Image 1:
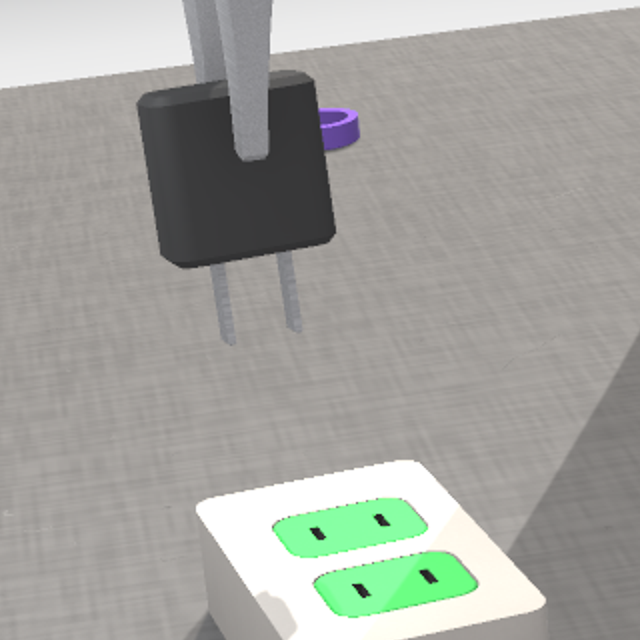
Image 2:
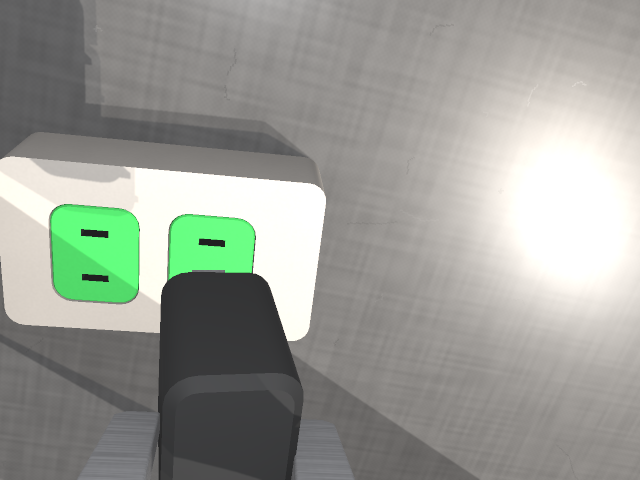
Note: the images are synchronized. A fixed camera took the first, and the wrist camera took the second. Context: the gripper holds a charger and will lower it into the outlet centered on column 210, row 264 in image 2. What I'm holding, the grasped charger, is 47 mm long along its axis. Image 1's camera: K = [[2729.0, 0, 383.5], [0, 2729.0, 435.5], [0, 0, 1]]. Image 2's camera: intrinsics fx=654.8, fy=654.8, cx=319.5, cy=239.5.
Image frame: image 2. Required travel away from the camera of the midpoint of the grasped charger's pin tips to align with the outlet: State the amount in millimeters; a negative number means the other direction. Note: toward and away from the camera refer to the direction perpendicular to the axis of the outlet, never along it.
12.5
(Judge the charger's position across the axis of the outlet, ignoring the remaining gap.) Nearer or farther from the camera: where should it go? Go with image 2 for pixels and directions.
farther
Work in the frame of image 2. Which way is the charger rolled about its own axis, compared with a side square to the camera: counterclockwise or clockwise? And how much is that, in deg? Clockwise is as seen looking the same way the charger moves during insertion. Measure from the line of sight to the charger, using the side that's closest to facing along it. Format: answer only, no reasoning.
Clockwise, 10°
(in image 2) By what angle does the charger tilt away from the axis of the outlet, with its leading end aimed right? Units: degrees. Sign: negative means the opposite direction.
-8
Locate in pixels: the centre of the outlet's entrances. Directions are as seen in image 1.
(349, 526)
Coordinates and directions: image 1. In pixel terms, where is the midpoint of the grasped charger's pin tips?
(262, 336)
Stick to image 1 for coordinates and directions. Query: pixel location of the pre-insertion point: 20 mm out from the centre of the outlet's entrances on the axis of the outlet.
(339, 429)
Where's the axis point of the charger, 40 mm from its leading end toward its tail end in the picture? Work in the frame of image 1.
(229, 122)
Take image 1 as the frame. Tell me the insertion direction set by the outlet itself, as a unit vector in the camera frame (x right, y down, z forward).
[0.09, 0.93, 0.36]
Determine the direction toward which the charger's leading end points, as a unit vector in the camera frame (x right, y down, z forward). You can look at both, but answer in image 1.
[0.14, 0.97, 0.22]
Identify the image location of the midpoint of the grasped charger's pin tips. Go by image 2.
(206, 300)
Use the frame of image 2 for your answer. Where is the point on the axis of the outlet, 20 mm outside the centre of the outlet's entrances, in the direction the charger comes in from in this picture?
(204, 302)
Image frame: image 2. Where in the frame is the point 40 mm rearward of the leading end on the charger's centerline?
(225, 439)
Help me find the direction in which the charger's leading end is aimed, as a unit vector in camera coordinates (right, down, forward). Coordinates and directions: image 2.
[-0.22, -0.42, 0.88]
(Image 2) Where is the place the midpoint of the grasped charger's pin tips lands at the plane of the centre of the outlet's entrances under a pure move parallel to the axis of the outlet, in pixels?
(219, 221)
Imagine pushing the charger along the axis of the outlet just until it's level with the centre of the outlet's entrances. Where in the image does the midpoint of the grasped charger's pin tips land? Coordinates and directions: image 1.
(285, 536)
